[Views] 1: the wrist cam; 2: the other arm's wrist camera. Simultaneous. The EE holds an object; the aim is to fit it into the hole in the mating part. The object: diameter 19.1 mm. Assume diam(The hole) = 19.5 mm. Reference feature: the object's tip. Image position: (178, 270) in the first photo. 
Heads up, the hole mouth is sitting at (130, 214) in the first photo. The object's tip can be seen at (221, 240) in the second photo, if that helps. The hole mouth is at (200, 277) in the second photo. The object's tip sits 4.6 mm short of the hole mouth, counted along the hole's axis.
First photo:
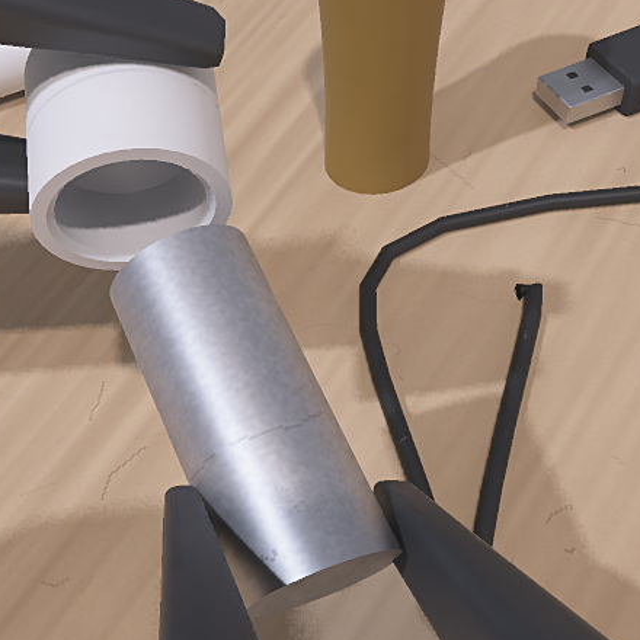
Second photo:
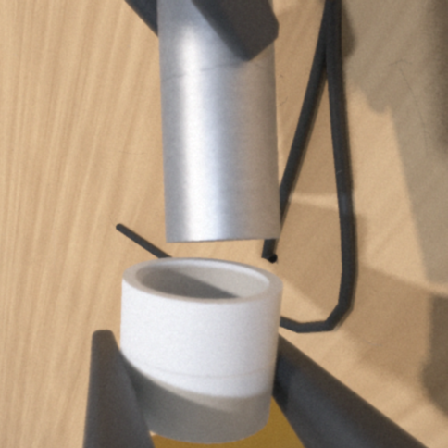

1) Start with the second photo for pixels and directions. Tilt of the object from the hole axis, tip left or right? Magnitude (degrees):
Right, 6 deg
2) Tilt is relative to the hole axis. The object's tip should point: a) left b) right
a
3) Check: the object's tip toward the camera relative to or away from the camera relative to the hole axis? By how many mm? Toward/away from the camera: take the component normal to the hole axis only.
Away, 8.5 mm
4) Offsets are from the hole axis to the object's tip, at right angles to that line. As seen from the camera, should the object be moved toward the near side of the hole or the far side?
near
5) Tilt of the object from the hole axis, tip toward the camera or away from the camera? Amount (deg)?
Toward, 15 deg
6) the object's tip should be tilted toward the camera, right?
no
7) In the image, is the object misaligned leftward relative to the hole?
No
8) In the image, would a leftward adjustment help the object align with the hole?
Yes
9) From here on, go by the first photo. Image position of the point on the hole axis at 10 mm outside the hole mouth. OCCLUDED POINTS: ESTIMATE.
(136, 281)
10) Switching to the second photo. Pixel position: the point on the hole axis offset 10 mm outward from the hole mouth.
(204, 219)
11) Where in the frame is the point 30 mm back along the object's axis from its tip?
(215, 68)
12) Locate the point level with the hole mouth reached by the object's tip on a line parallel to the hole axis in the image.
(219, 265)
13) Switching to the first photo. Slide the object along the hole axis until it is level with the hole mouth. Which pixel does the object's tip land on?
(175, 241)
